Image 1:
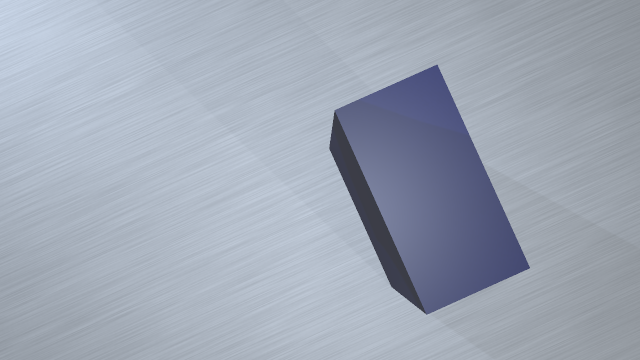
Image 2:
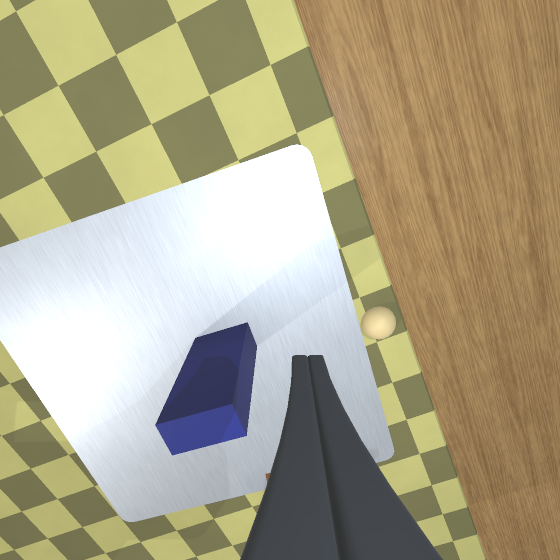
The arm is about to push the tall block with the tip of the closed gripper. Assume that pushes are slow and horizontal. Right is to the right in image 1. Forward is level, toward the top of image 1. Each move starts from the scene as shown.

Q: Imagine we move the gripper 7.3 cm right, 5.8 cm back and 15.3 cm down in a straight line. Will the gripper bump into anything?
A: Yes

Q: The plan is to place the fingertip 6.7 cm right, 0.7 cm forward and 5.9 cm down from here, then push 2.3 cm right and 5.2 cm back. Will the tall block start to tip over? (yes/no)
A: yes

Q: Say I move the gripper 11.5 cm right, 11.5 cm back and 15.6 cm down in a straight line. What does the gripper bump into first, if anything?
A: The tall block
